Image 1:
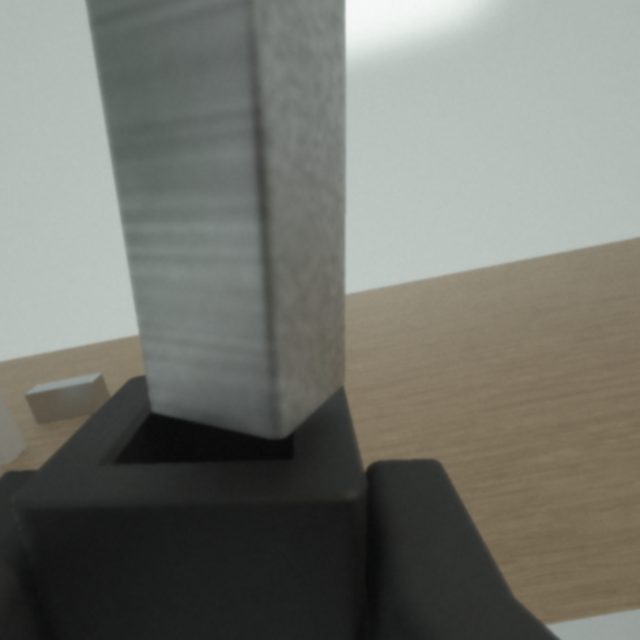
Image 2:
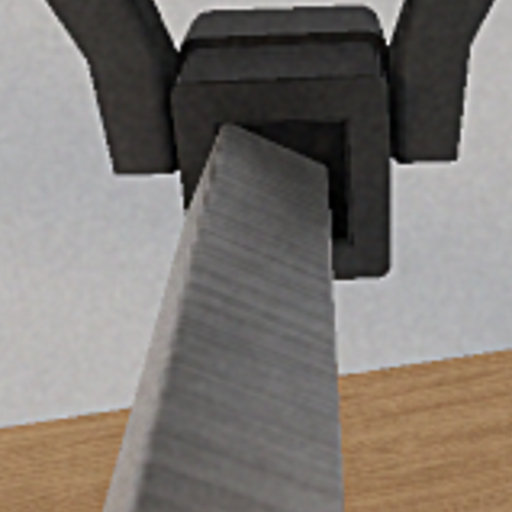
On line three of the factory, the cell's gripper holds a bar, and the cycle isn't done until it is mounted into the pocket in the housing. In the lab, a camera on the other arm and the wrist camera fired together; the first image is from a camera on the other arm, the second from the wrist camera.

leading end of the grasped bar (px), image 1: [253, 394]
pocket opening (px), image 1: [216, 417]
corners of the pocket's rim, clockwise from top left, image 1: [161, 390], [295, 386], [293, 455], [107, 461]
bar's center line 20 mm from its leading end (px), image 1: [238, 185]
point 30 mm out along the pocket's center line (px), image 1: [181, 85]
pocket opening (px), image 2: [286, 186]
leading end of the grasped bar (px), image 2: [255, 195]
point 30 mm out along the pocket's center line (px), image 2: [281, 272]
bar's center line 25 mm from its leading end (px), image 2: [246, 267]
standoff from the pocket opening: 2 mm
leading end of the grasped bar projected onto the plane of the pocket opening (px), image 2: [256, 189]
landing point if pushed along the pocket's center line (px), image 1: [255, 415]

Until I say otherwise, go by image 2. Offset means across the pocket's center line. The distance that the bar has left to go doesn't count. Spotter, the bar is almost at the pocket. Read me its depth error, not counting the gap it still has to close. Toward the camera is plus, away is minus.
-1 mm

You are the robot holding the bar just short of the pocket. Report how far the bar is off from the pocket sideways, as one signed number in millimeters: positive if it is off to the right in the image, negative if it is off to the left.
-4 mm

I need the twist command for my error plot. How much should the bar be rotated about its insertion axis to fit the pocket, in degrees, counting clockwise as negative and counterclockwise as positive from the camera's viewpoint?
27°

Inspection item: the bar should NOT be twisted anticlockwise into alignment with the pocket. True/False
False

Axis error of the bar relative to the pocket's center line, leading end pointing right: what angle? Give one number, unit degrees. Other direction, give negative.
0

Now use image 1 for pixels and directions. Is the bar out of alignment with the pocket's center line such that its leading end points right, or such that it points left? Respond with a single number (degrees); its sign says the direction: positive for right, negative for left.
0

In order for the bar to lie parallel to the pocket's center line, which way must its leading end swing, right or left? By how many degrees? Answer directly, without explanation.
0 deg
